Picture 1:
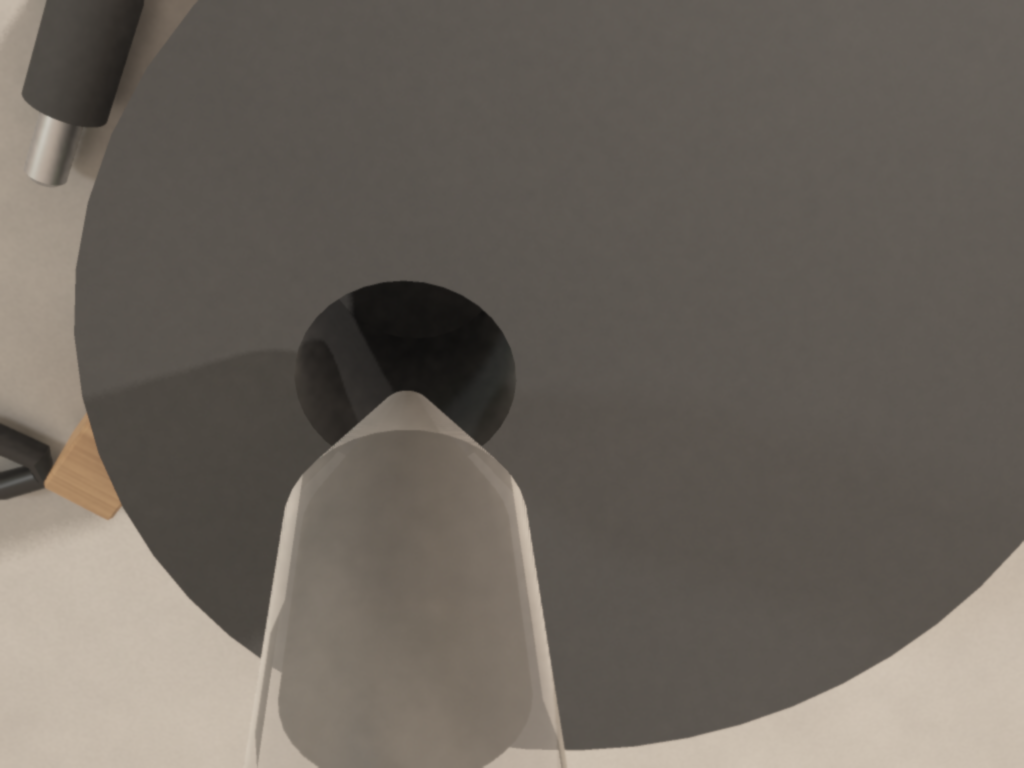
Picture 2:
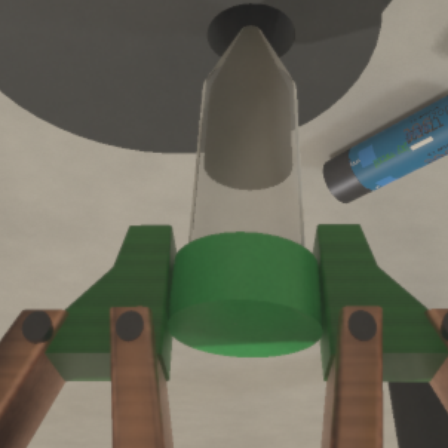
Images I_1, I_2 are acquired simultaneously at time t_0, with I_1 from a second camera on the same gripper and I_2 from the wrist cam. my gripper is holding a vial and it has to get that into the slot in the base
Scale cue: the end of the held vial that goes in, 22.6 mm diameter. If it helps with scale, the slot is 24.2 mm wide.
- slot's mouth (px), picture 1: x=406, y=381
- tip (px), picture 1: x=406, y=412
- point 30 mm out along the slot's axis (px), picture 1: x=394, y=558
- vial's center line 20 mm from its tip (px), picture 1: x=406, y=528
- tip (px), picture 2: x=250, y=33
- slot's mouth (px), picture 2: x=251, y=35
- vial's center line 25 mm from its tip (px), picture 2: x=249, y=107
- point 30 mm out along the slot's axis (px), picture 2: x=253, y=126
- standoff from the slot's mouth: 1.8 mm
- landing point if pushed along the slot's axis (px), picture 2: x=250, y=28
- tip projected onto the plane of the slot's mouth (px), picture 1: x=407, y=404

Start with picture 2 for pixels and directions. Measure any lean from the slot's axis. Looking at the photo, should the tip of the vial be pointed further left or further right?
It should be pointed further left.

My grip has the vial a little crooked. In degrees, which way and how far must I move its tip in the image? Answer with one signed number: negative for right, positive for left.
2°

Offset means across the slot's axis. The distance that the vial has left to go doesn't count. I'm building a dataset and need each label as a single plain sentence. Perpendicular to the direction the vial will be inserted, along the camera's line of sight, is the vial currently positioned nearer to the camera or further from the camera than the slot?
It is positioned nearer to the camera.

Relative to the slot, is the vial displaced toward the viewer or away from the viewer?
Toward the viewer

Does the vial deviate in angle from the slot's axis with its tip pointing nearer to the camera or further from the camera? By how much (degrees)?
1° further

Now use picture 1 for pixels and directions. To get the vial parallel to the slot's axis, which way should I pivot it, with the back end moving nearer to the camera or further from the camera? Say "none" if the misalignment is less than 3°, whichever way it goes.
none
